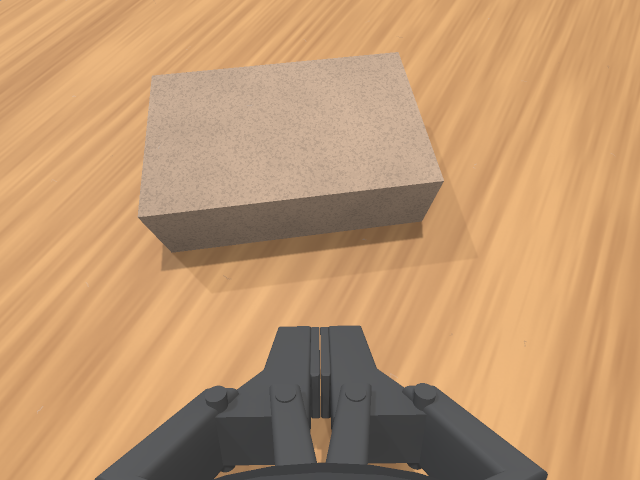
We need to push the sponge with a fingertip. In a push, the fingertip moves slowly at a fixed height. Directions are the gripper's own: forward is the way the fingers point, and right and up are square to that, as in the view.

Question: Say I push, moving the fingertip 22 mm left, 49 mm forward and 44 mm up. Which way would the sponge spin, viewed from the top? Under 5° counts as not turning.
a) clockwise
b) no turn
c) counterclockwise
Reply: a

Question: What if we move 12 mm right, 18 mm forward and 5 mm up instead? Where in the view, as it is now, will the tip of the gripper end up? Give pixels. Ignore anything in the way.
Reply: [353, 299]

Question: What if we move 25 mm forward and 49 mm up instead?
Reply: [318, 168]

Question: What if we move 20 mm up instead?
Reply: [319, 288]

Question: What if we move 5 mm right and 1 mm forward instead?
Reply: [336, 345]

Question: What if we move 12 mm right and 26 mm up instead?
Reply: [364, 268]

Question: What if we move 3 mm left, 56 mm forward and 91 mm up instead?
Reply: [307, 29]
